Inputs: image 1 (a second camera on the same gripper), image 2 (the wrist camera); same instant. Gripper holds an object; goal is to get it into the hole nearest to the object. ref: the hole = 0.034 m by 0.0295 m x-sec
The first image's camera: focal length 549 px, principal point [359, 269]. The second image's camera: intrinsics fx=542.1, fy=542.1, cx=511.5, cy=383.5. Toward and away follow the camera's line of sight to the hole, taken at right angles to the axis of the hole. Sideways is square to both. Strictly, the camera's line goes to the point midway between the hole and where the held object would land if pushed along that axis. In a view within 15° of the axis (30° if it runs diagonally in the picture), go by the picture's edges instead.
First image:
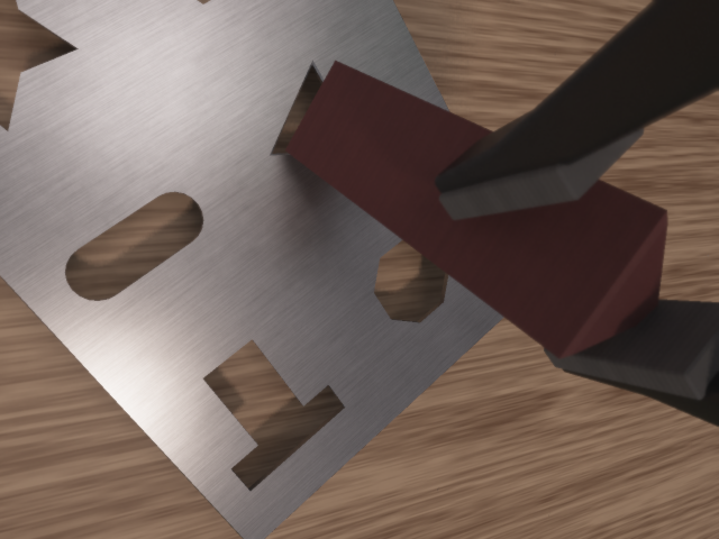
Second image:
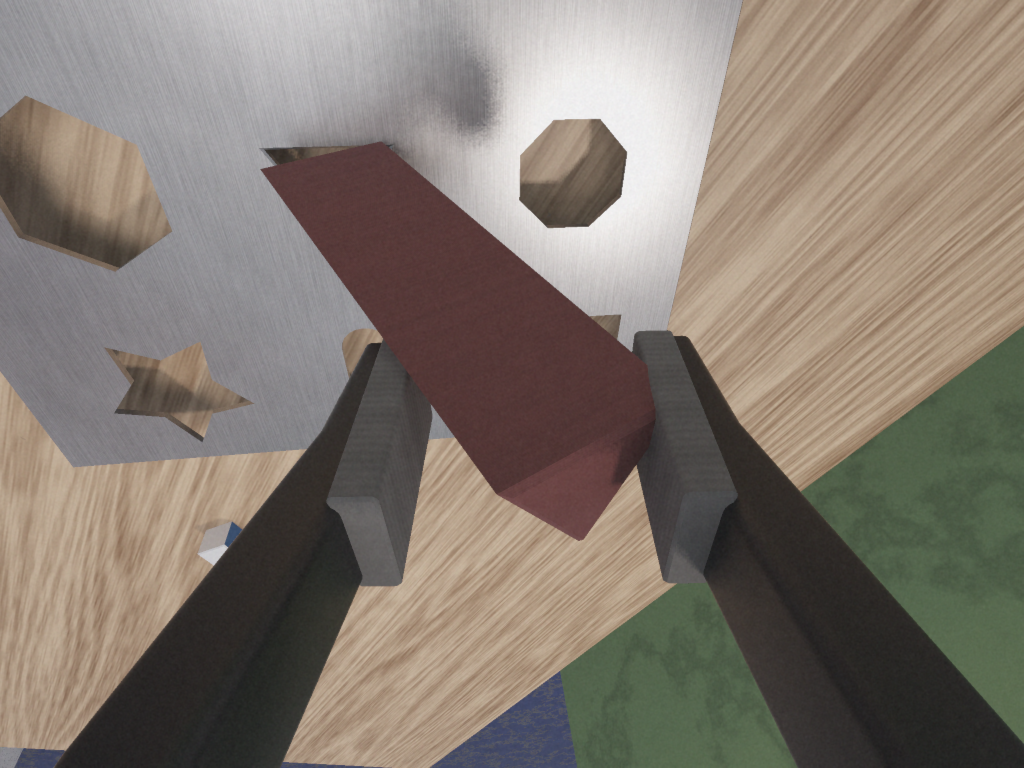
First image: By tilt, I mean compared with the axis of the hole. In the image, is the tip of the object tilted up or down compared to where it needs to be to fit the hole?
up

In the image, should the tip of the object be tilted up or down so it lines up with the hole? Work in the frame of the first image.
down

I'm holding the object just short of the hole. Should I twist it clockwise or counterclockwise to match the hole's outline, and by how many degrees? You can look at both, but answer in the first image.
Clockwise, 2 degrees.

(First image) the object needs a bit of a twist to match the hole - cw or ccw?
cw

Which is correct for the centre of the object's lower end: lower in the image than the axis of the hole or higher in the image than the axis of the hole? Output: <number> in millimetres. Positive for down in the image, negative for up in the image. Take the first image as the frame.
0

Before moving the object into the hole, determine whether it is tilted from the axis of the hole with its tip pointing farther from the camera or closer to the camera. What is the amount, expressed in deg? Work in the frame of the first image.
1 degree closer

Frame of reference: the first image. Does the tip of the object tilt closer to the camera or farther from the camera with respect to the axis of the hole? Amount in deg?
1 degree closer

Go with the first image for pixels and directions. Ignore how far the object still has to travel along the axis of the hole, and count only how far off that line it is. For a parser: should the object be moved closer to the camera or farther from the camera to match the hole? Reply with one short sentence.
It should be moved closer to the camera.

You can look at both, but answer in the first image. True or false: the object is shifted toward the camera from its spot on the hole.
False

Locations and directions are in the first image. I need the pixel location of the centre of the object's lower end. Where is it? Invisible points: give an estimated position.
[328, 117]

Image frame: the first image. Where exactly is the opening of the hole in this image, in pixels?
[317, 122]

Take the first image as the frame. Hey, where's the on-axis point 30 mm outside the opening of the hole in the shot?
[353, 109]

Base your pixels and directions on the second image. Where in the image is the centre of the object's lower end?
[330, 187]

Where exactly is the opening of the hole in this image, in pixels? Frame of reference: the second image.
[334, 184]

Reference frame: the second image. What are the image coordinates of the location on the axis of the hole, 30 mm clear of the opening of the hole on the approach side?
[318, 227]

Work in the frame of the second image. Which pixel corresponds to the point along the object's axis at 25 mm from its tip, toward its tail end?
[364, 226]

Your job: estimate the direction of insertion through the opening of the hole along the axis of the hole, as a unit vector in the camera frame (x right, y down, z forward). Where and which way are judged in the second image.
[-0.12, -0.64, 0.76]

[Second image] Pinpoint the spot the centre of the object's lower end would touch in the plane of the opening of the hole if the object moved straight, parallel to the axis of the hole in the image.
[333, 178]

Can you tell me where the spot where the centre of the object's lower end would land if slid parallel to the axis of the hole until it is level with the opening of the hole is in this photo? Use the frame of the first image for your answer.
[321, 120]

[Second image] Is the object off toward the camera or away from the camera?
toward the camera

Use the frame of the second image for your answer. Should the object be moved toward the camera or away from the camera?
away from the camera
